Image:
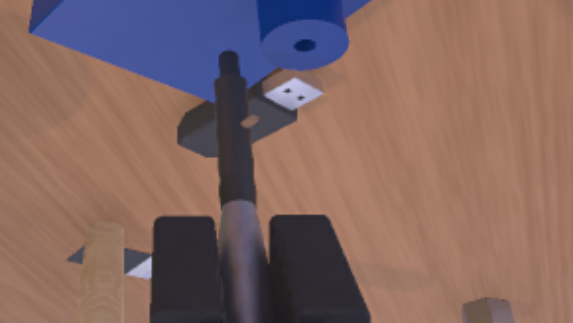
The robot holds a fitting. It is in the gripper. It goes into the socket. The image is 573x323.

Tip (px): (228, 56)
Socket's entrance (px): (305, 45)
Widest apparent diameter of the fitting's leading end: 20 px
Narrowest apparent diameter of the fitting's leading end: 12 px
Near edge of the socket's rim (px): (304, 39)
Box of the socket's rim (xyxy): [294, 39, 316, 52]
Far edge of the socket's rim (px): (305, 52)
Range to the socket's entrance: 16.7 cm
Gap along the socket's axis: 0.7 mm
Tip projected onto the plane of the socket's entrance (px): (228, 53)
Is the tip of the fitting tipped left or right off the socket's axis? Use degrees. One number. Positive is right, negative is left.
-0.3
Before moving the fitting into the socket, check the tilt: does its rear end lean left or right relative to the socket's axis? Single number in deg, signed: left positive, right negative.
-0.3
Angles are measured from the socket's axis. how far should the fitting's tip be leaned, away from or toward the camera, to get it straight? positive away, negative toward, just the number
-2.6°
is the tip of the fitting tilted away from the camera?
yes
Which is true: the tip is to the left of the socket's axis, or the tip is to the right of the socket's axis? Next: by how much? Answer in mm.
Left, 15.1 mm
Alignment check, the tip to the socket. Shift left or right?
Right
